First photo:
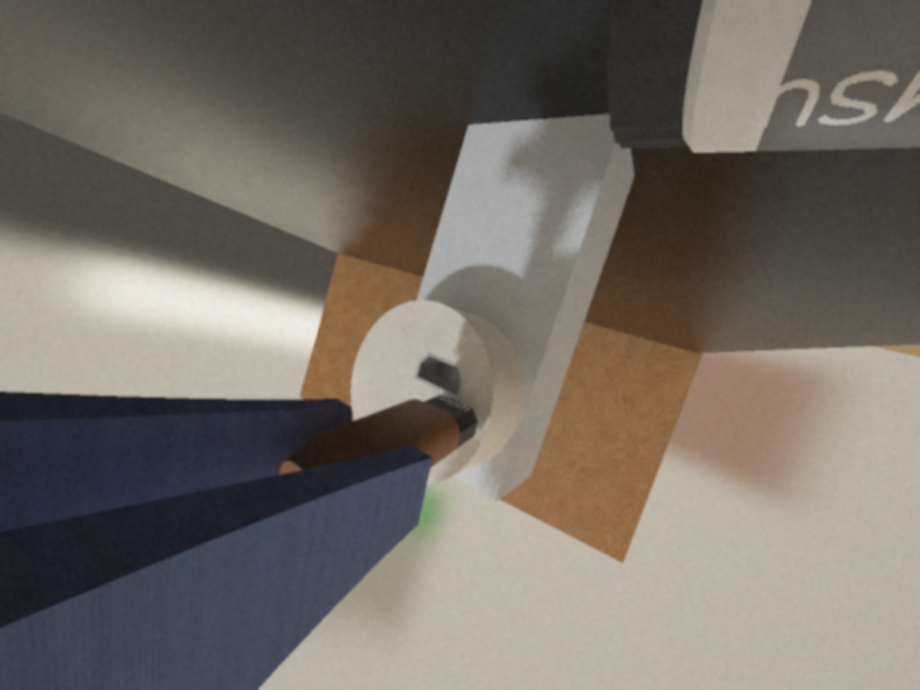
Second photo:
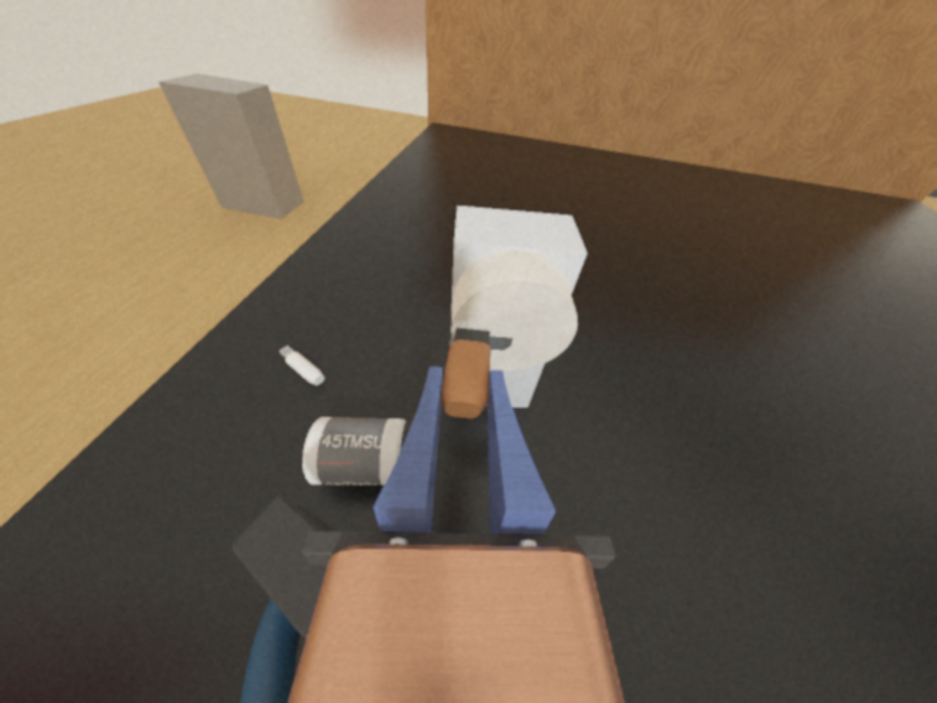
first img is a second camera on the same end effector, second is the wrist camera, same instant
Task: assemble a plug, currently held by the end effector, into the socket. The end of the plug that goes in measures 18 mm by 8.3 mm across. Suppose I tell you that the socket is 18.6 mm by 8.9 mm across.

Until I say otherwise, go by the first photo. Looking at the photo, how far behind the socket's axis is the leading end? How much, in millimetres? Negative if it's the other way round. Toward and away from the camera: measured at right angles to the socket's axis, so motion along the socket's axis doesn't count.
-7.6
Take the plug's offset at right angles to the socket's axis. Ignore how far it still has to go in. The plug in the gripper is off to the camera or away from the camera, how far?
To the camera, 7.6 mm.
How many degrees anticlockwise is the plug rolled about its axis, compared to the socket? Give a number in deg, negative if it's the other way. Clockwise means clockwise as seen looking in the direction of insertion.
1
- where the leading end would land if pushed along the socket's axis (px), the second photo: (472, 330)
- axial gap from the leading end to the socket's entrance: 3.5 mm
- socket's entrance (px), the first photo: (439, 373)
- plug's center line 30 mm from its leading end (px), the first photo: (389, 447)
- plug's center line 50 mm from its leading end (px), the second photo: (462, 405)
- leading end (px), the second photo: (472, 335)
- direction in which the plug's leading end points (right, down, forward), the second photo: [0.07, -0.62, 0.78]
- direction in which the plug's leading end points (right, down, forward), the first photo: [0.49, -0.10, 0.87]
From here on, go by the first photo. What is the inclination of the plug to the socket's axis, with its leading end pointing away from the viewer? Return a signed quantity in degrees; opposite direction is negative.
0
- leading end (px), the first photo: (454, 412)
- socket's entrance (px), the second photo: (493, 343)
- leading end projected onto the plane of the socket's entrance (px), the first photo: (459, 411)
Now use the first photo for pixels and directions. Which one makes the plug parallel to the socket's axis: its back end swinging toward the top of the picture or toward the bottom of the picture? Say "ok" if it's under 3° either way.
up
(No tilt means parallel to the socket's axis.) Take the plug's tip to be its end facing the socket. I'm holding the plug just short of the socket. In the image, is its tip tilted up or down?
Up
